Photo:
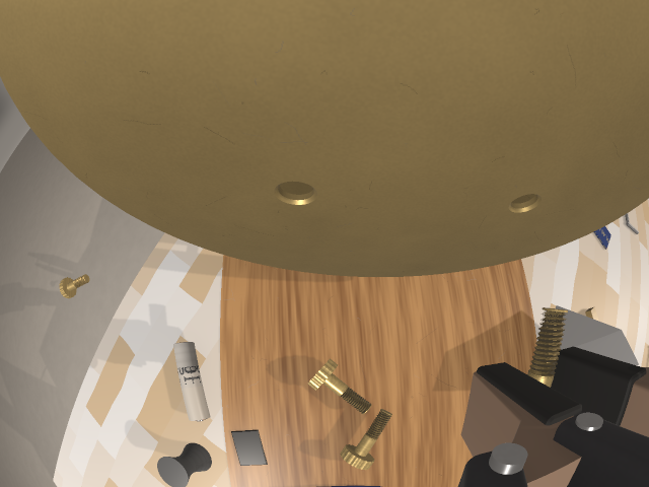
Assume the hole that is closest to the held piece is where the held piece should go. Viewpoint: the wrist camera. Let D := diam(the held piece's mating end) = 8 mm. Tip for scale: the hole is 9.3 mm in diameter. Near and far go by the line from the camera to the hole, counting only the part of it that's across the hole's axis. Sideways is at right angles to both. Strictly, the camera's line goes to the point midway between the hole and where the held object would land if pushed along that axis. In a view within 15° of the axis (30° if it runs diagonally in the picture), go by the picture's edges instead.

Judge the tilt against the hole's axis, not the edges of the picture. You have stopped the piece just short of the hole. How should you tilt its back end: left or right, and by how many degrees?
Right, 17.0°
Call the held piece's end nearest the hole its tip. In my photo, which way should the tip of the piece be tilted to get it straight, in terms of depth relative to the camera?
Away from the camera
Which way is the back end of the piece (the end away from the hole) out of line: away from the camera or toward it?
Away from the camera
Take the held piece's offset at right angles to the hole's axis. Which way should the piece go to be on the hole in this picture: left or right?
left
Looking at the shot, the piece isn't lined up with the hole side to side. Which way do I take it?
Left
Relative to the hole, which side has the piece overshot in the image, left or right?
Right
